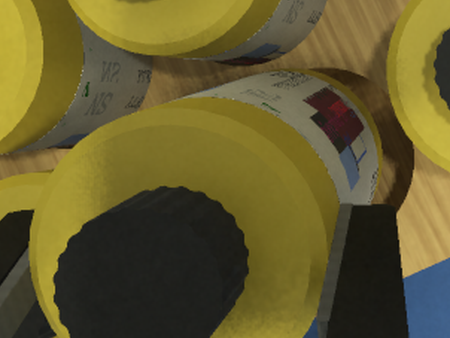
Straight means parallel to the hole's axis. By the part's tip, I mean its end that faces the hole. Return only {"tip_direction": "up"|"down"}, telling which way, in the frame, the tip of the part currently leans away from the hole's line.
{"tip_direction": "up"}

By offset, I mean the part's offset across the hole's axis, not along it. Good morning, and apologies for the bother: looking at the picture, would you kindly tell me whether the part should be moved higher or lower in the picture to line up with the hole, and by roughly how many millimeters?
Lower, by 2.5 mm

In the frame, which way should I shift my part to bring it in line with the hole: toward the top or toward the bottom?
bottom

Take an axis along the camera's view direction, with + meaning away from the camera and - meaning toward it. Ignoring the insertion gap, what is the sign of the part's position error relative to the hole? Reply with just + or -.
+

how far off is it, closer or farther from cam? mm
farther, 5.4 mm

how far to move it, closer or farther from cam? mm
closer, 5.4 mm

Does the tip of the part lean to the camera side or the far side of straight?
It leans to the far side, by 3°.

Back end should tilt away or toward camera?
away
